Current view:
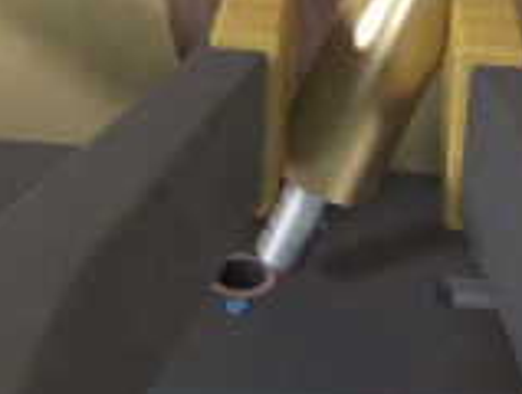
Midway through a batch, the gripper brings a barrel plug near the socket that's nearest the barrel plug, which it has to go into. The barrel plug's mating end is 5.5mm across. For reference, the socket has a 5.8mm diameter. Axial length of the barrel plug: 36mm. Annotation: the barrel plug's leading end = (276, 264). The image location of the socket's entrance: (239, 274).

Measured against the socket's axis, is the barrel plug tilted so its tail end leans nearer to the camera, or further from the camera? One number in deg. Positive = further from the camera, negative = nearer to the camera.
+11

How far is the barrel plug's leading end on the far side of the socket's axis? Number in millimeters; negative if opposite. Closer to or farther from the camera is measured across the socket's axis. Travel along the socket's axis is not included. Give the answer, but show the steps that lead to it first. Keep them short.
Tip at (276, 264), socket at (239, 274)
Gap along the axis ≈ 3.2 mm
Pushed straight in, it lands at (273, 289)
Its miss has a component of 11.9 px nearer to the camera
Scale that way ≈ 5.65 px/mm
Offset = 11.9 / 5.65 = 2.1 mm
Answer: -2.1

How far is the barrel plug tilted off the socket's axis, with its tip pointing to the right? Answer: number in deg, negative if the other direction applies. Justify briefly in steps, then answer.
Tip at (276, 264)
30 mm back along its center line: (398, 15)
If it were straight, that would be at (297, 11)
The difference has a component of 103.6 px to the right
At about 10.13 px/mm, that's 103.6 / 10.13 = 10.2 mm
Its tail end leans asin(10.2 / 30) = 20° that way, so its tip points to the left
Answer: -20

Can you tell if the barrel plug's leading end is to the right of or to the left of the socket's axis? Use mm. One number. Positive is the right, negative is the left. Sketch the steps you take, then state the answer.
Tip at (276, 264), socket at (239, 274)
Gap along the axis ≈ 3.2 mm
Pushed straight in, it lands at (273, 289)
Its miss has a component of 35.0 px to the right
Scale that way ≈ 9.41 px/mm
Offset = 35.0 / 9.41 = 3.7 mm
Answer: +3.7
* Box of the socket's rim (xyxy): [213, 259, 266, 291]
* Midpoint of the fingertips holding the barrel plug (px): (370, 44)
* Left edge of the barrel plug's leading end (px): (259, 257)
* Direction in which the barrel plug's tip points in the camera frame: [-0.42, 0.87, 0.25]
